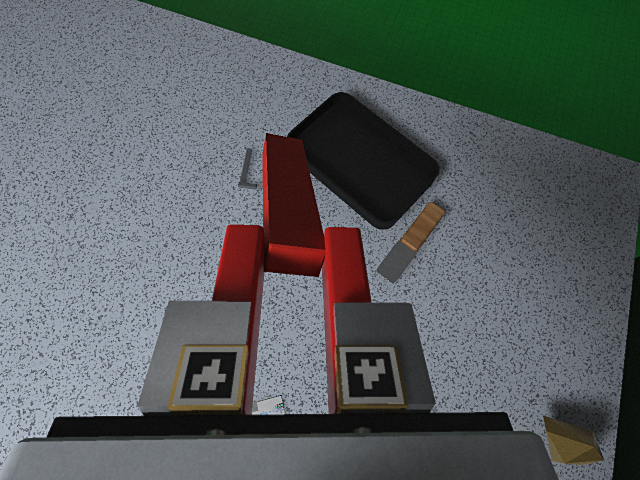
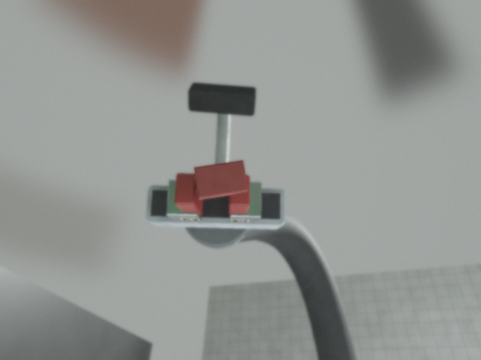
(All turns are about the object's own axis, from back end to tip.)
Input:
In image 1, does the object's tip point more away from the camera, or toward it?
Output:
Away

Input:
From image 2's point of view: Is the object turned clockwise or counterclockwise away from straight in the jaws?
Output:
Counterclockwise
